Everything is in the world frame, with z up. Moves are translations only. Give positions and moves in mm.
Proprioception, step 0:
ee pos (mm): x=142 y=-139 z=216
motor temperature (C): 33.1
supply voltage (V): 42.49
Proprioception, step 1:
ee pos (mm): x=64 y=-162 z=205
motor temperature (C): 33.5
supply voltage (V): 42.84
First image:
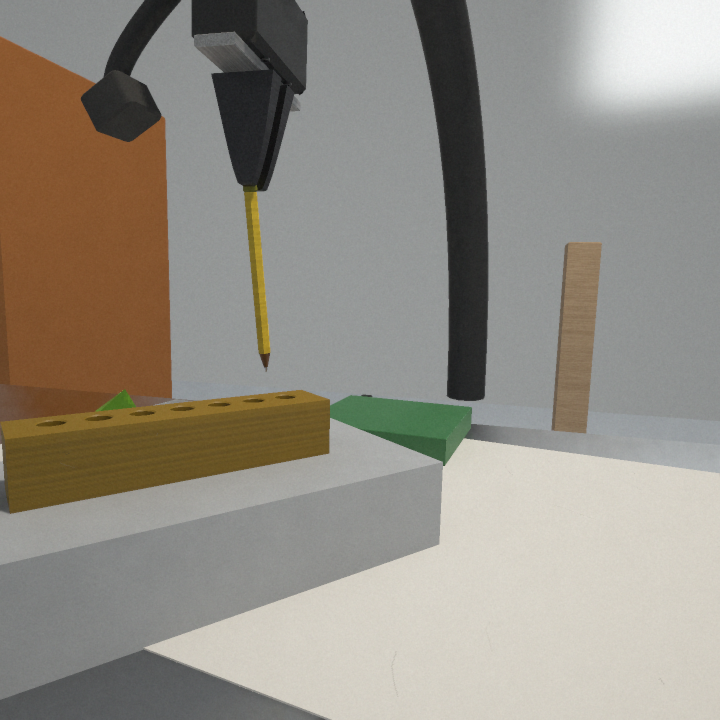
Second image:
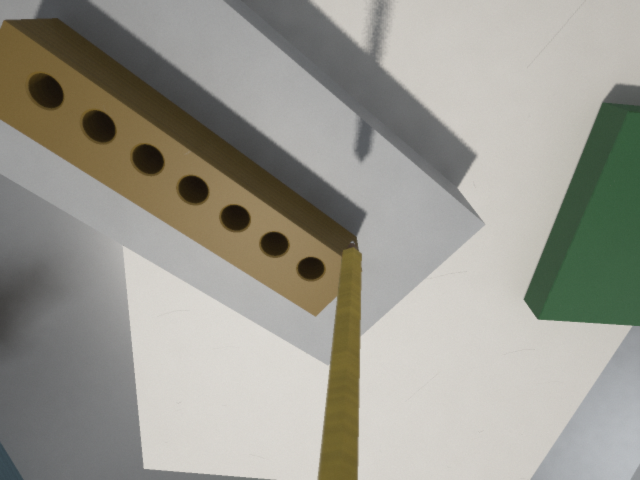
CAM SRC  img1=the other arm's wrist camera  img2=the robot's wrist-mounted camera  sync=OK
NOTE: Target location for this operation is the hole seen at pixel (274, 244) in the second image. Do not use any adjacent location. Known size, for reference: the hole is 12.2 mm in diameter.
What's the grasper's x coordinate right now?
64 mm
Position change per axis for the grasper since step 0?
x=-78 y=-23 z=-11
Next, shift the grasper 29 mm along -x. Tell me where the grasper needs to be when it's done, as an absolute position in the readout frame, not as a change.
x=35 y=-162 z=205
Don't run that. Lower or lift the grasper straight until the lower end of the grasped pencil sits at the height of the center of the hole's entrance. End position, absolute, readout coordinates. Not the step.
x=64 y=-162 z=194
